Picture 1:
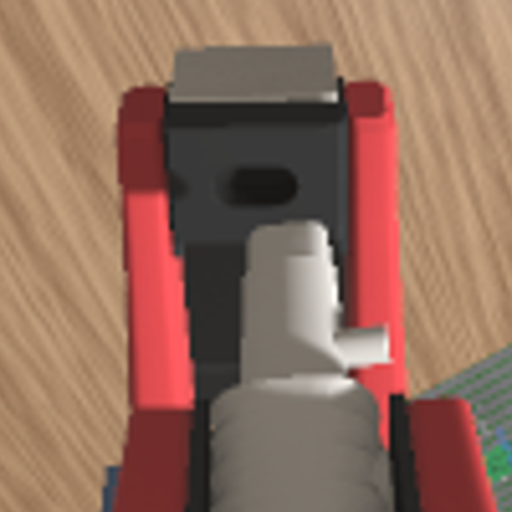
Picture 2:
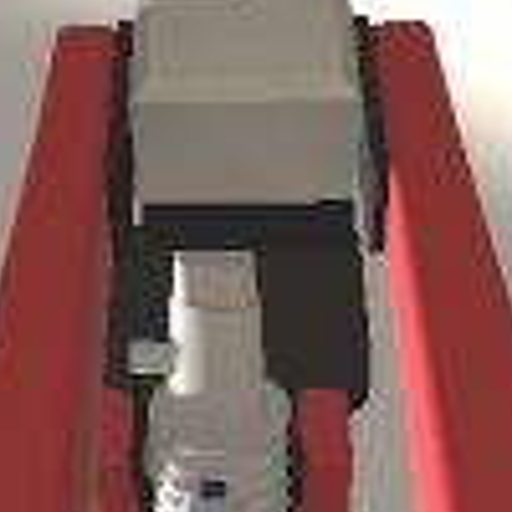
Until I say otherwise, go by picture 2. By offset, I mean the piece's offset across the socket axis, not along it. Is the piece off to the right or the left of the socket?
It's off to the left.
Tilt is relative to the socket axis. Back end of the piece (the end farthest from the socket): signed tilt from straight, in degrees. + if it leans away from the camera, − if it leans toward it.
-14.4°
